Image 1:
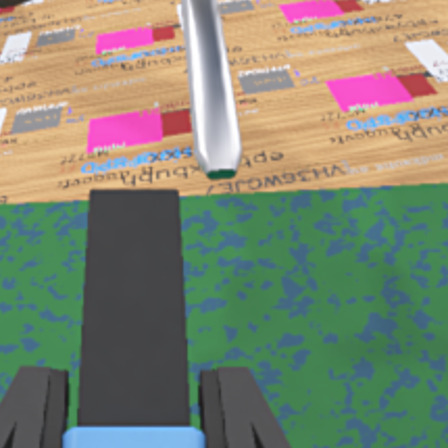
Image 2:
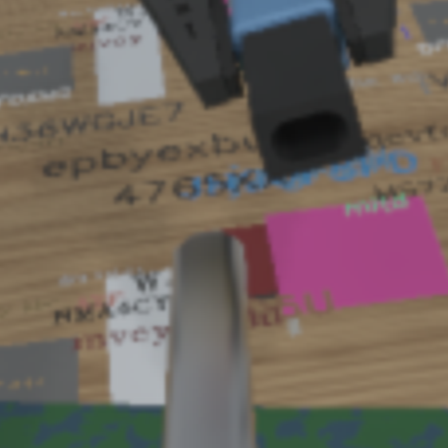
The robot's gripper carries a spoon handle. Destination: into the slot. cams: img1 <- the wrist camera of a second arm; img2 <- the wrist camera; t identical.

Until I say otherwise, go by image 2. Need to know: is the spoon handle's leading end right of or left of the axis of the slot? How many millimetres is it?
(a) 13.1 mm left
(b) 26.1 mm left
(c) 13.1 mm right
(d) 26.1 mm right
a

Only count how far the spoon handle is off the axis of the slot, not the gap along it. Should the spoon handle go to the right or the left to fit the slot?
It should go to the right.

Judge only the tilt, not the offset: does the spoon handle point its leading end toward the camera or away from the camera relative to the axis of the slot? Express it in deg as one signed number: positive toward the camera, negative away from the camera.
-1

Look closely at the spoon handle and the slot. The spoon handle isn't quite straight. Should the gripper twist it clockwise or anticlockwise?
anticlockwise

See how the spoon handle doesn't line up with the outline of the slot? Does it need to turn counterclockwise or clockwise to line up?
counterclockwise

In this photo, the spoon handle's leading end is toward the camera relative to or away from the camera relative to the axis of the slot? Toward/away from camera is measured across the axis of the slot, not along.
away

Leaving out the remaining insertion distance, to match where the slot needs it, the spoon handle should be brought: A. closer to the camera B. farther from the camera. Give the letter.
A
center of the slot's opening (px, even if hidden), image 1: (134, 209)
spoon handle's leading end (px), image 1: (221, 174)
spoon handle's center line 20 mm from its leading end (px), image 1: (211, 93)
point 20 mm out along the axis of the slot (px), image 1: (134, 117)
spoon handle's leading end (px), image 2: (207, 241)
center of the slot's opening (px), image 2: (309, 136)
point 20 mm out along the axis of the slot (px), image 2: (323, 202)
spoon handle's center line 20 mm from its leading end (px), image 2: (208, 321)
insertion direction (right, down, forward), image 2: [0.00, -0.48, 0.88]
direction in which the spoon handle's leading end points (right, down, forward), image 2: [0.00, -0.46, 0.89]
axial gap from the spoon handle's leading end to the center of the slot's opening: 11.5 mm
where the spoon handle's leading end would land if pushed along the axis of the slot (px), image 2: (207, 201)
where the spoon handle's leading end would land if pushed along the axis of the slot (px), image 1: (227, 229)

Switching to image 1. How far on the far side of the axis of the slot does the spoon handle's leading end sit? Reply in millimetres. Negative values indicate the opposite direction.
5.9
